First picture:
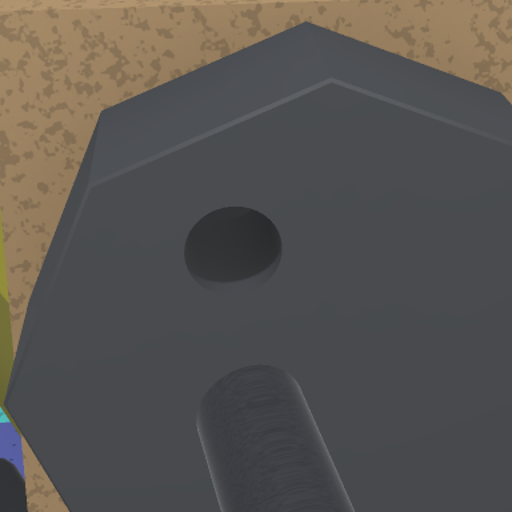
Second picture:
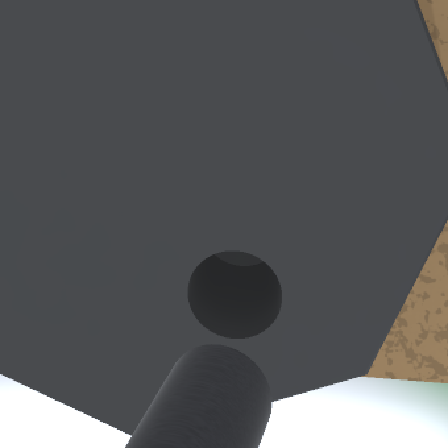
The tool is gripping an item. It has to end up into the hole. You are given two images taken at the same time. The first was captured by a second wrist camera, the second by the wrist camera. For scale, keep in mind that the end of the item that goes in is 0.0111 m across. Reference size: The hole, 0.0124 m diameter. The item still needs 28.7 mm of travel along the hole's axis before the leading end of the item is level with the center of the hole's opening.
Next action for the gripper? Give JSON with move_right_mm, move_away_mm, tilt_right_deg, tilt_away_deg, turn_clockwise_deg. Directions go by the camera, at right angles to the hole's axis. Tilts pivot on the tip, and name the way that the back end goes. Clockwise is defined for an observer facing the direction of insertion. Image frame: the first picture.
{"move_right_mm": 0.2, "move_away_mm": -3.1, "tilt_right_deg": -9, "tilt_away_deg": -4, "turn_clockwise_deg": 0}
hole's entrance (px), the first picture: [233, 251]
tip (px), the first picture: [250, 411]
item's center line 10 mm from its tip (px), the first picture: [275, 480]
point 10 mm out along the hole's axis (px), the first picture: [238, 291]
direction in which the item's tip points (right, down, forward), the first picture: [-0.30, -0.33, 0.89]
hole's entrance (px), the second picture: [234, 295]
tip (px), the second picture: [219, 395]
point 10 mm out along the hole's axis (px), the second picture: [230, 333]
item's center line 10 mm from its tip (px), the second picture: [195, 445]
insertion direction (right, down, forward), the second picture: [0.14, -0.17, 0.97]
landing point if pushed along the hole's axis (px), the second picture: [234, 272]
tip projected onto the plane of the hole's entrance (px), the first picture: [234, 273]
